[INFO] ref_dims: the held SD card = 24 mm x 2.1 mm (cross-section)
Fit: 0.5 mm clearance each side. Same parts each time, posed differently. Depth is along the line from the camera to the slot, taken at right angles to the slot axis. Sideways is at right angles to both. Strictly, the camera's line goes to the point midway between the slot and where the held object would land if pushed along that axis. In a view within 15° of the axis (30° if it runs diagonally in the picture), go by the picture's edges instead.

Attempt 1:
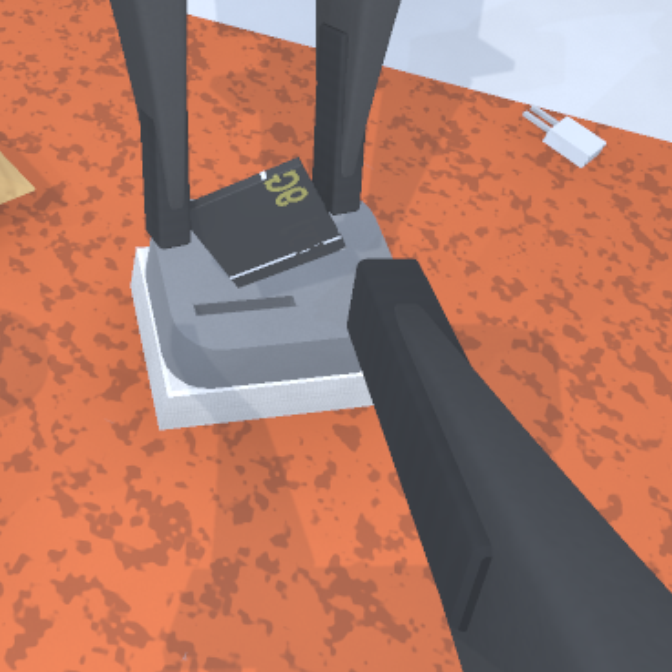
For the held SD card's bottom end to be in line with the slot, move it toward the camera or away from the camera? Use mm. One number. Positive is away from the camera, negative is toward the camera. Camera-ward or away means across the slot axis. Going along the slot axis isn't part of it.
+7.3
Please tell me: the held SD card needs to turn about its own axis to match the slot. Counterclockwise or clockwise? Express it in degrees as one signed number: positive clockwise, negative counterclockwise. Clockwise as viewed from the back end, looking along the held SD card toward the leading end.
-2
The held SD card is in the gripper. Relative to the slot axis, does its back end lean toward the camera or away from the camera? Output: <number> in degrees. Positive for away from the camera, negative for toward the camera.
-18
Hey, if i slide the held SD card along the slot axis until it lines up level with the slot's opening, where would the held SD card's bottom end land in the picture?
(261, 337)
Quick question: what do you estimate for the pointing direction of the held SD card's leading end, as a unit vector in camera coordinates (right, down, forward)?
[0.45, 0.47, 0.76]

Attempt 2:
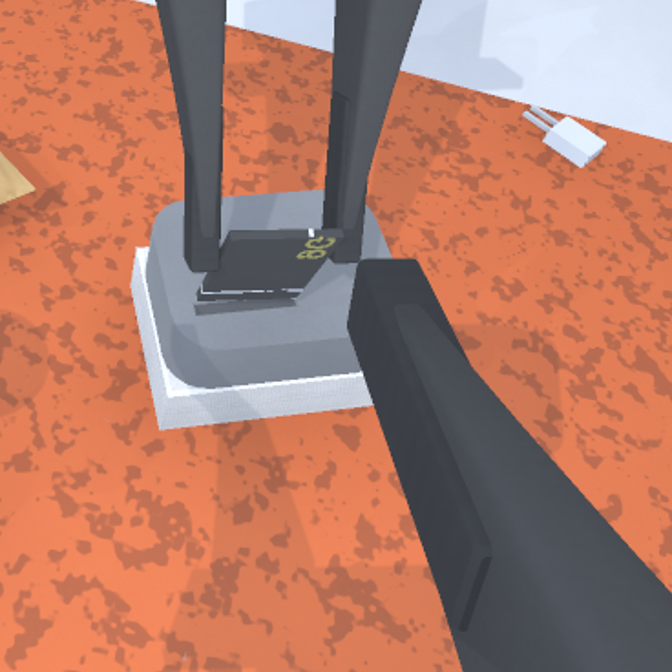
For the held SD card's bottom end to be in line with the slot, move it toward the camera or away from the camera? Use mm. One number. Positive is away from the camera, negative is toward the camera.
+2.3
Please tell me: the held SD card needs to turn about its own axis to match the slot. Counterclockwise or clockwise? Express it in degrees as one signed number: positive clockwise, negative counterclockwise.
-3
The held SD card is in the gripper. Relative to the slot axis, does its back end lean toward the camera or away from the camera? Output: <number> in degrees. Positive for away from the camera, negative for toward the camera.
-8
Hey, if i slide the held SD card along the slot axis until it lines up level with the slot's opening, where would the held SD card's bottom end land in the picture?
(241, 311)
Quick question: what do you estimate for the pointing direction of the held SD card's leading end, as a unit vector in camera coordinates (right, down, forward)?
[-0.14, 0.45, 0.88]

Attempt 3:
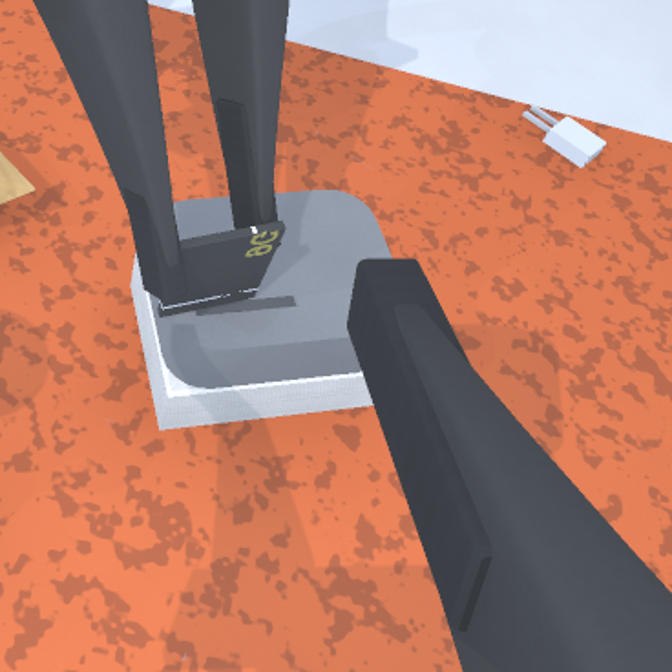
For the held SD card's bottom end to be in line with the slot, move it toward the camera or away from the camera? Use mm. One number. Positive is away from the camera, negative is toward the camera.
+3.9
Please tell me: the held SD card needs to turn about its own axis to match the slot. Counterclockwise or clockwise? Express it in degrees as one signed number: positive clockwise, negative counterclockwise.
+7
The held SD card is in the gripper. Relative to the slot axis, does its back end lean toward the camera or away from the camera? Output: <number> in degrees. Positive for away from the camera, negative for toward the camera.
-5
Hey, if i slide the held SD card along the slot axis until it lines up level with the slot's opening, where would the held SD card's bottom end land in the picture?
(205, 305)
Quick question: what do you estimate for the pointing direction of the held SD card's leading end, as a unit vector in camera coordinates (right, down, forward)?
[-0.09, 0.52, 0.85]

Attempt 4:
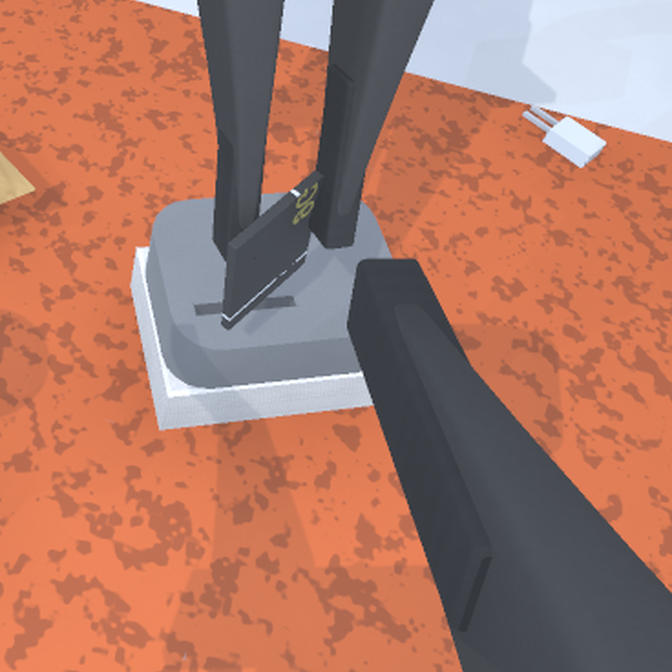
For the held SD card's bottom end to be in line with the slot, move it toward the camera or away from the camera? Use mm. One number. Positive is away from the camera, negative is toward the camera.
+10.4
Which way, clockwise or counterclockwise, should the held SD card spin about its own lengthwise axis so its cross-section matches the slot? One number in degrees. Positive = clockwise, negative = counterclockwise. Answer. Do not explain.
+33
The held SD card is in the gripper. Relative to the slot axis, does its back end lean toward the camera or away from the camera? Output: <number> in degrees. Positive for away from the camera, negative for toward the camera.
-6
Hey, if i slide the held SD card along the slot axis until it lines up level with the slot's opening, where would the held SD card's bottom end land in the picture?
(245, 342)
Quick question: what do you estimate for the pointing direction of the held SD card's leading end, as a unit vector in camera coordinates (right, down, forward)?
[0.05, 0.55, 0.83]

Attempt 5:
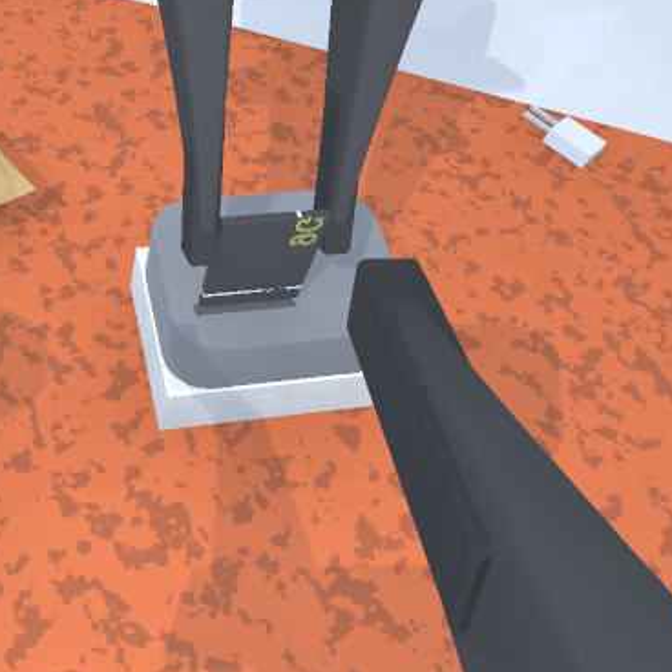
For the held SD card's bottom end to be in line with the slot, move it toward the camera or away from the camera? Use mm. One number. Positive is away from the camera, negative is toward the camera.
0.0
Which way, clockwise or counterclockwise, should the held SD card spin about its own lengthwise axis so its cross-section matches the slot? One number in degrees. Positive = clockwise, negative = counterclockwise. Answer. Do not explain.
0
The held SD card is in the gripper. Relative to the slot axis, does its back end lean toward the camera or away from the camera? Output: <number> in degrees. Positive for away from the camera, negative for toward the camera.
0
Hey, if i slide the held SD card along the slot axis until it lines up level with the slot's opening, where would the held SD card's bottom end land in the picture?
(245, 304)
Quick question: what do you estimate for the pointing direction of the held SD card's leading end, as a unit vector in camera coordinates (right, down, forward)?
[-0.08, 0.60, 0.79]

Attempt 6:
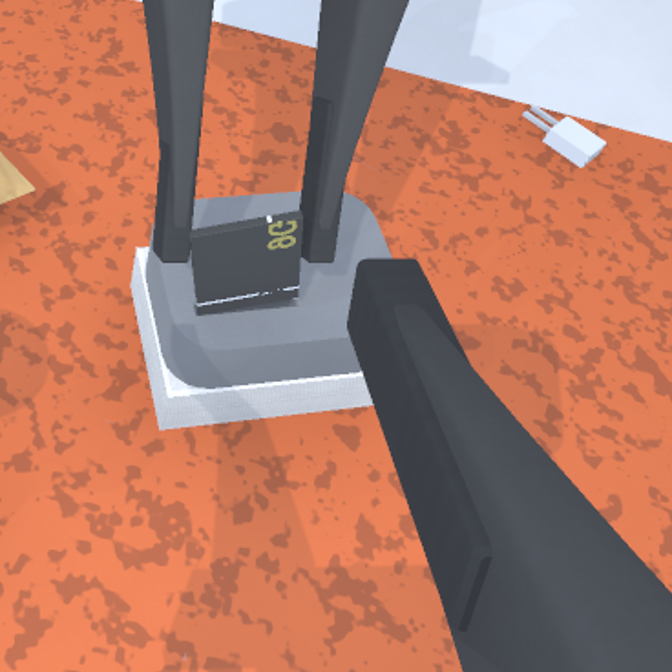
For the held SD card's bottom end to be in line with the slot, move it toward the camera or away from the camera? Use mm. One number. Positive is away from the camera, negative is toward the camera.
+1.9
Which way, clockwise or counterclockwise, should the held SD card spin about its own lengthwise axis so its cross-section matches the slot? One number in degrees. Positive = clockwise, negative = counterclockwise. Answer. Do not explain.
-2
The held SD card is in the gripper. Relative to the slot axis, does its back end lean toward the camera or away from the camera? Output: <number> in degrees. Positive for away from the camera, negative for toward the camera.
-5
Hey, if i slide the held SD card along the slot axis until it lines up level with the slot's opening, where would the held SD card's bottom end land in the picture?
(244, 310)
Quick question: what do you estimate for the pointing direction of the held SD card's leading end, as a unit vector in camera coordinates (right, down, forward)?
[0.13, 0.58, 0.80]

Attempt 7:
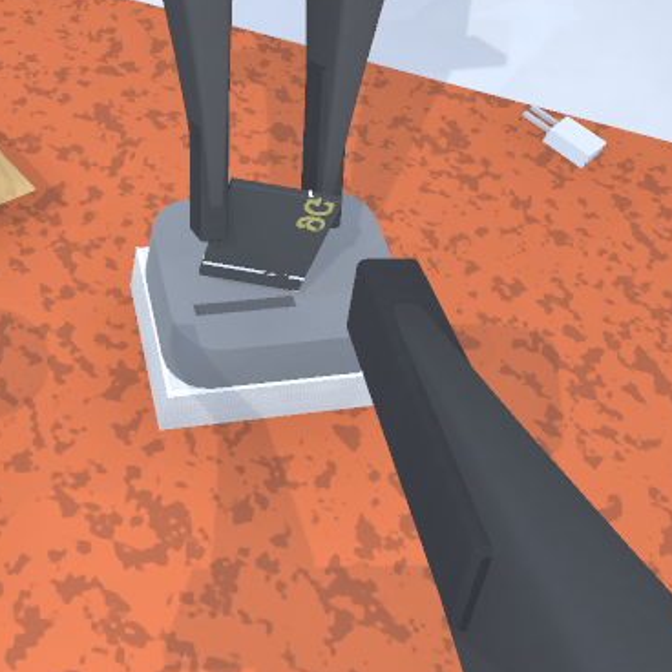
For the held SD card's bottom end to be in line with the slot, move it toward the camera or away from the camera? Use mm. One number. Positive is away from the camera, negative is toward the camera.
-2.4
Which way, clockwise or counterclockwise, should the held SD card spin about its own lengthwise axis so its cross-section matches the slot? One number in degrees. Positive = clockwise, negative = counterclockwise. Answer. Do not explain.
-15
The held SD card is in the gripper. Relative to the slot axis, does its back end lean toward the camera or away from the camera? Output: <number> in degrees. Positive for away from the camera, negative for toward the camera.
+3
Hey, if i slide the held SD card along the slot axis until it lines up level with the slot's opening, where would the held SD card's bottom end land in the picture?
(243, 294)
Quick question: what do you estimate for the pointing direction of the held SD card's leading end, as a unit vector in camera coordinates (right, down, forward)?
[-0.14, 0.63, 0.76]

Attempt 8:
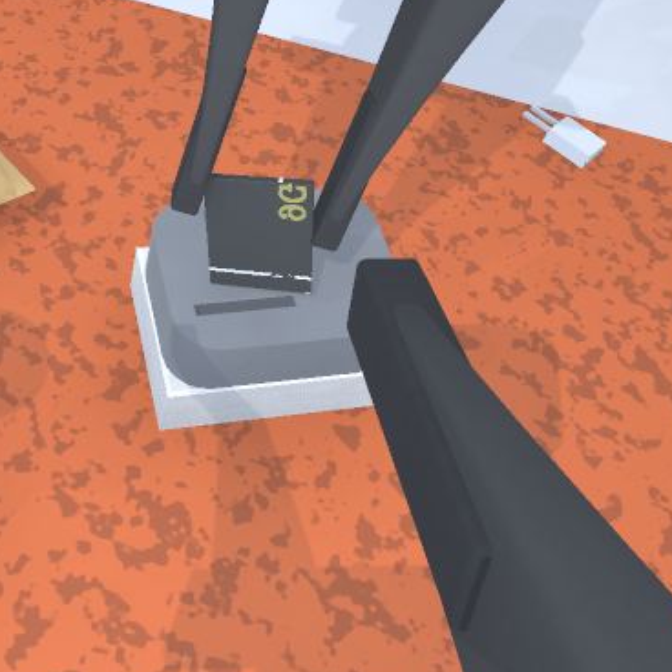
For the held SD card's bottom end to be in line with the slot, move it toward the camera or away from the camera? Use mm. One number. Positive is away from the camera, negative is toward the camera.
-3.8
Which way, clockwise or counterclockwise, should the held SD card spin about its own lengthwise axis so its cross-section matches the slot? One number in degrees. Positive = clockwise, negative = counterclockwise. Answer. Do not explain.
-25
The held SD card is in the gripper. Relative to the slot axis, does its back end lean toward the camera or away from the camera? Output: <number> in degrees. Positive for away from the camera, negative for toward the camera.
+9
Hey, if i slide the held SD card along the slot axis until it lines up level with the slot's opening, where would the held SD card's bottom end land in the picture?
(257, 295)
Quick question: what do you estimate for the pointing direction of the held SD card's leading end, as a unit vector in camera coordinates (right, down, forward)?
[0.12, 0.77, 0.63]
